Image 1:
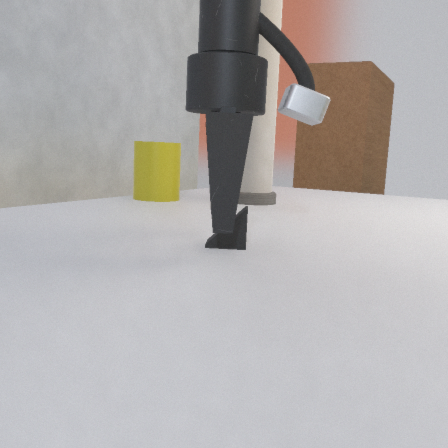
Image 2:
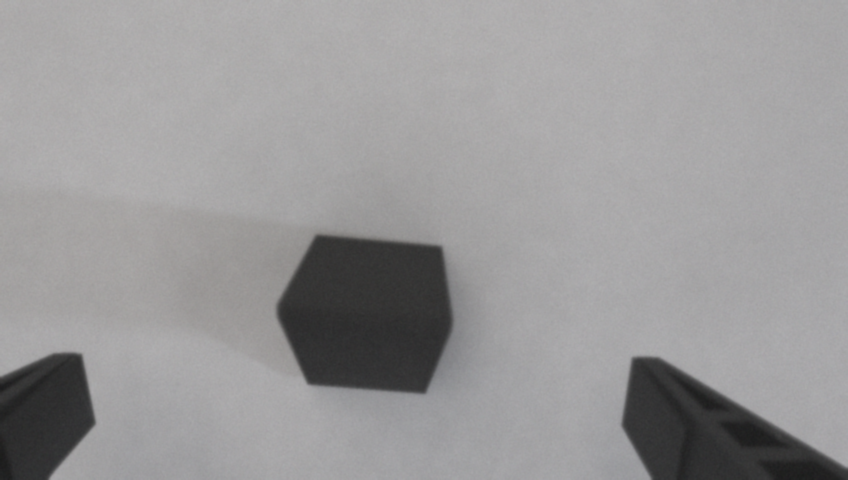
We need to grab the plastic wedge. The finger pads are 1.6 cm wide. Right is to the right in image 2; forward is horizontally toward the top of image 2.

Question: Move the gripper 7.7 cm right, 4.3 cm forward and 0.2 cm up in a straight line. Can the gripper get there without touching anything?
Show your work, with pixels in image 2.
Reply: Path of the gripper's tip: (360, 390) to (788, 183)
Height above the table: 2.2 cm to 2.4 cm
After 4.9 cm, a finger hits the plastic wedge at (288, 333).
Answer: No.
